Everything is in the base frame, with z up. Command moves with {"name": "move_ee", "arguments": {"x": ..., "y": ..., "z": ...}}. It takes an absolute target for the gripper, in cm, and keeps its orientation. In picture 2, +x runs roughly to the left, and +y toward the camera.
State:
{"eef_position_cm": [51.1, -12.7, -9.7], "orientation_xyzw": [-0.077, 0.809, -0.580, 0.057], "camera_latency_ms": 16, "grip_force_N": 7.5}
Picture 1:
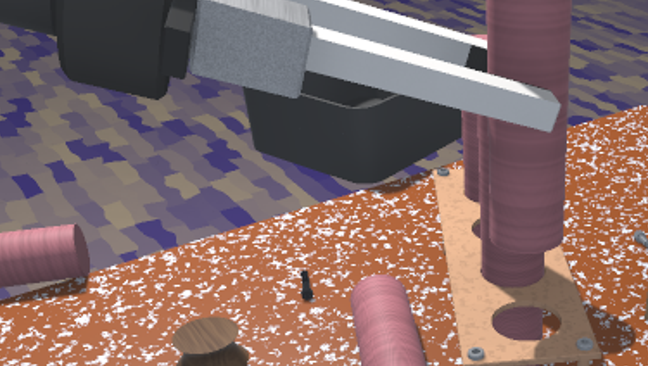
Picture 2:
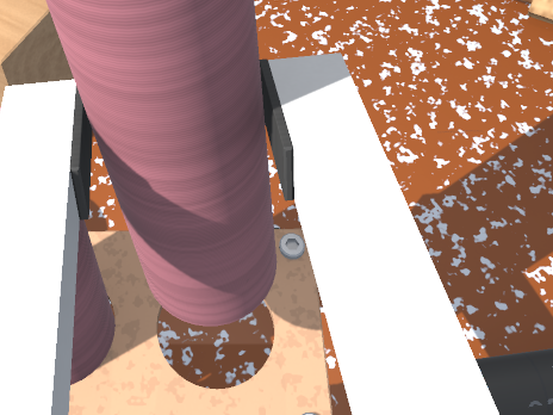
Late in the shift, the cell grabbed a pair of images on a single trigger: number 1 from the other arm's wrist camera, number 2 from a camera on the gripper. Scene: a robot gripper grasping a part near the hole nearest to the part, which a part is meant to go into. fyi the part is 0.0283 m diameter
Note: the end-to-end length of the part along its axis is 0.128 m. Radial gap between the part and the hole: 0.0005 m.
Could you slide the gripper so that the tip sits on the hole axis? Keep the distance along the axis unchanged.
{"name": "move_ee", "arguments": {"x": 51.1, "y": -12.7, "z": -9.7}}

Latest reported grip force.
7.5 N
